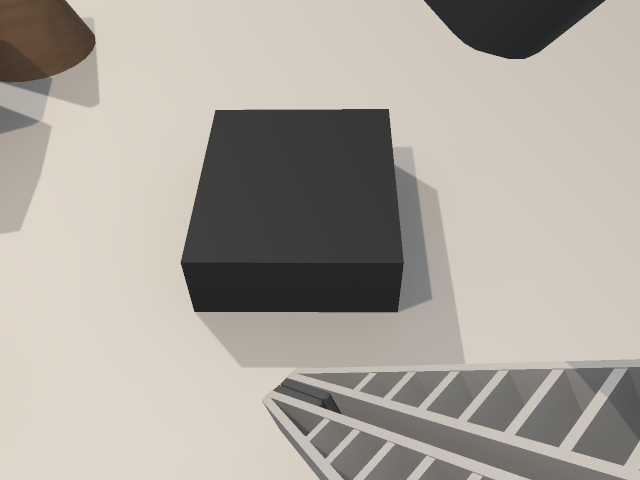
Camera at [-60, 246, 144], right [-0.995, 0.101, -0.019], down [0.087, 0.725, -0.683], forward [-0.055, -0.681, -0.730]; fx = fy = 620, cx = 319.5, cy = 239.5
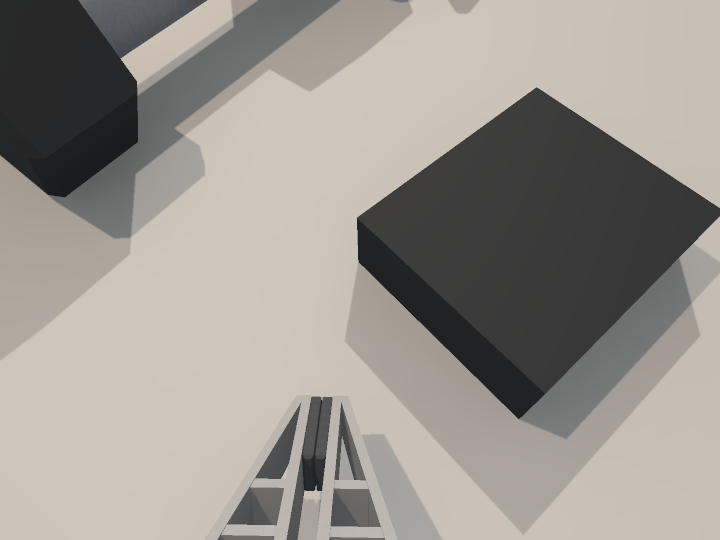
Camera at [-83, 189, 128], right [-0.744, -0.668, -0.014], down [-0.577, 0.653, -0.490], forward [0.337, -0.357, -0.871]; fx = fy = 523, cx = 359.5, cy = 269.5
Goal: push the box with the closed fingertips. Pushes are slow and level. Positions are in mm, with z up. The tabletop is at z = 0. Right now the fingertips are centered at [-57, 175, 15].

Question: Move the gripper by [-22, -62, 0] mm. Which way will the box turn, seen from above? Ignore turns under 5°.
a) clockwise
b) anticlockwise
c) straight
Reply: b

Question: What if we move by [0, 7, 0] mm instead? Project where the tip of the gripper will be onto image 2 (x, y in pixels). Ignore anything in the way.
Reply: [298, 438]
